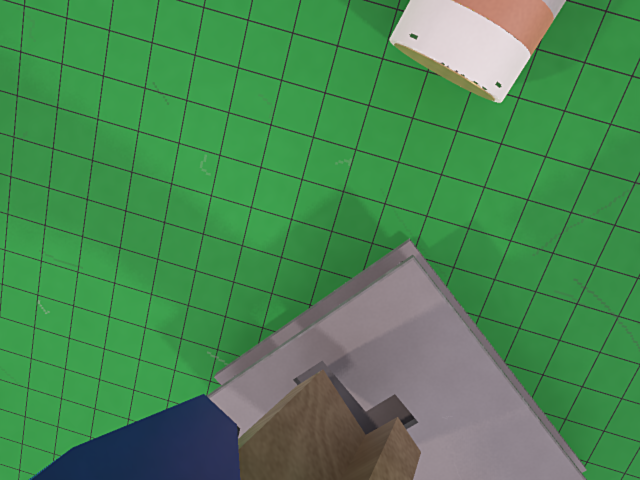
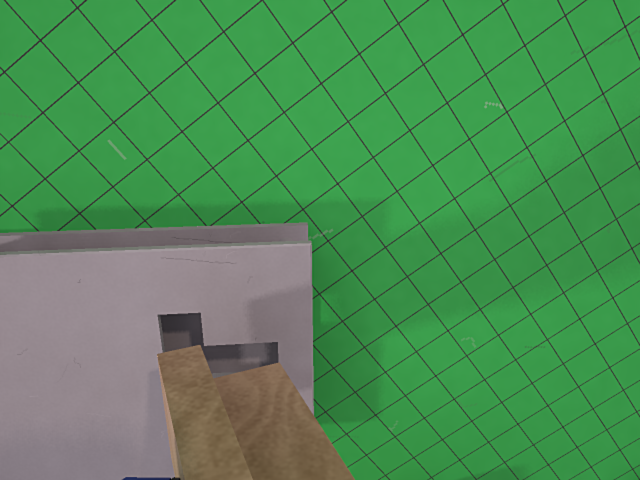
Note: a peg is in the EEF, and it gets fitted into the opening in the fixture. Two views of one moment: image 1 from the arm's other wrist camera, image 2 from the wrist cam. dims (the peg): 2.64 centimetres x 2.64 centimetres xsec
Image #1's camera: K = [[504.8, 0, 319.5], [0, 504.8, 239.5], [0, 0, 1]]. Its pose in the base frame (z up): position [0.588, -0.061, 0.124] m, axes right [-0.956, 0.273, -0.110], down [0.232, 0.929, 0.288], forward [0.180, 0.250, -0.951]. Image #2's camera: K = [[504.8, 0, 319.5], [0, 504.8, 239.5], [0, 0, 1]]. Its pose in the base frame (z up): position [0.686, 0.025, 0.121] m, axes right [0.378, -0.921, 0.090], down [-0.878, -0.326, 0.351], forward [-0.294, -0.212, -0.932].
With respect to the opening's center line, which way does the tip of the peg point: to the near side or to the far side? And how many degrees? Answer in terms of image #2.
Far side, 6°

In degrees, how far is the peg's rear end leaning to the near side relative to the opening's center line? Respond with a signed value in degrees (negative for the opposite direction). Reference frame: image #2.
6

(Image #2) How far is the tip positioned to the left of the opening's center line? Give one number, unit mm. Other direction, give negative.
-1.7

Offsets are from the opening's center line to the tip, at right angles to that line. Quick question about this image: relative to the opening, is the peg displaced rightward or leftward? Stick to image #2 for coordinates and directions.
It's displaced rightward.

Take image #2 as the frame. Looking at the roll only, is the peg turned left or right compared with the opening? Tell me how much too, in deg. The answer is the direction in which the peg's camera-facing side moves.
0°

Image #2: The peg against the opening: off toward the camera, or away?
away

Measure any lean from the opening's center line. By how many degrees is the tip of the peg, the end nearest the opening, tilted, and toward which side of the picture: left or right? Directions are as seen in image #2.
17° to the left

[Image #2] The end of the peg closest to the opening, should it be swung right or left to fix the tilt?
It should be swung right.
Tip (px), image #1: (340, 427)
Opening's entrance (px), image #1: (341, 409)
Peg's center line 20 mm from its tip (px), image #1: (311, 469)
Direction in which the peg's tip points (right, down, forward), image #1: [0.32, -0.06, 0.94]
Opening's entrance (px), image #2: (221, 361)
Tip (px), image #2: (224, 392)
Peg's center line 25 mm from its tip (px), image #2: (255, 467)
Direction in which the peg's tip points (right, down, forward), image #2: [-0.39, -0.29, 0.88]
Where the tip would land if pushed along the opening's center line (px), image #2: (228, 367)
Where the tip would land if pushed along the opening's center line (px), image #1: (343, 402)

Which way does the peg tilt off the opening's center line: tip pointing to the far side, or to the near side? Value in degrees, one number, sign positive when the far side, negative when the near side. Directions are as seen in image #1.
12

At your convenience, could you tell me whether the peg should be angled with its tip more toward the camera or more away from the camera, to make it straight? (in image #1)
Toward
